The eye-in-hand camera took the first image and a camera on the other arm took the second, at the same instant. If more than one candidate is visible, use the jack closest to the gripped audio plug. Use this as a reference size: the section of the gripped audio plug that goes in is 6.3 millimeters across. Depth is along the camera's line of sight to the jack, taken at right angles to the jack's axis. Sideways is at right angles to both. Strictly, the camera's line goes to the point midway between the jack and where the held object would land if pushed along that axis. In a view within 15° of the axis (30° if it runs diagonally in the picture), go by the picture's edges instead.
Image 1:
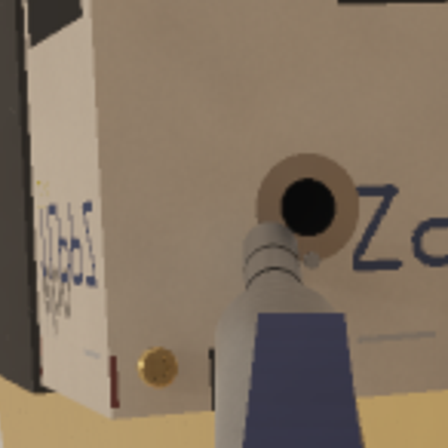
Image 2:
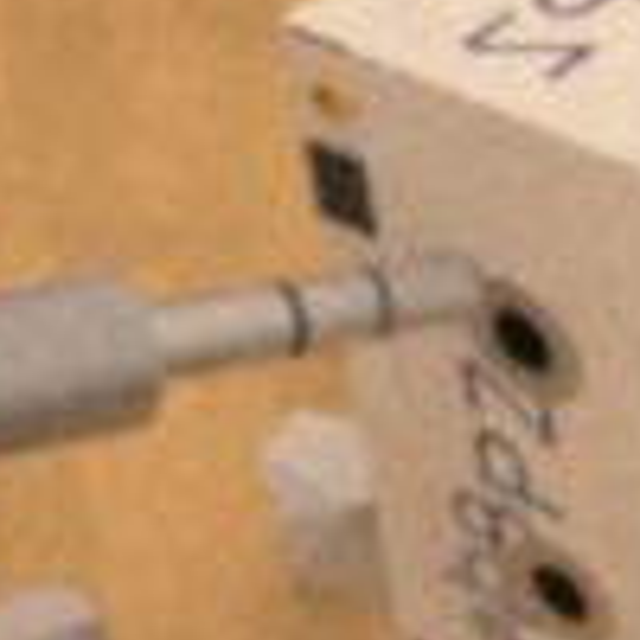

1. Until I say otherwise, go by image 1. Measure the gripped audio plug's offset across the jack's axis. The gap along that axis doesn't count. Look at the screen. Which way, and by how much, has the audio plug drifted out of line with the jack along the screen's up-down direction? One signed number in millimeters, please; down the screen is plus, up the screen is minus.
+4.4 mm
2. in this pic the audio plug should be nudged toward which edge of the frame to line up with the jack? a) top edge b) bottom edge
a
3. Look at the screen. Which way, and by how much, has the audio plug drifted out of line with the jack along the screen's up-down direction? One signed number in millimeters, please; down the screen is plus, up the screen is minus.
+4.4 mm
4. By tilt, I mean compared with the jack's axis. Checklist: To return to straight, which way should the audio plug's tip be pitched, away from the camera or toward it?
The tip should be pitched 15° toward the camera.
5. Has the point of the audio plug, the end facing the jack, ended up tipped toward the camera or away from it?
Away from it
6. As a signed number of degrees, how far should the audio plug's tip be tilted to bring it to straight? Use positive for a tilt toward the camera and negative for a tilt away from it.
+15°
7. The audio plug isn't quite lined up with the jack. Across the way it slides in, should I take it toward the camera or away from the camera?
away
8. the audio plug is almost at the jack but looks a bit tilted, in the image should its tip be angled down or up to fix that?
its tip should be angled down.
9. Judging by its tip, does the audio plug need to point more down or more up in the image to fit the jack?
down
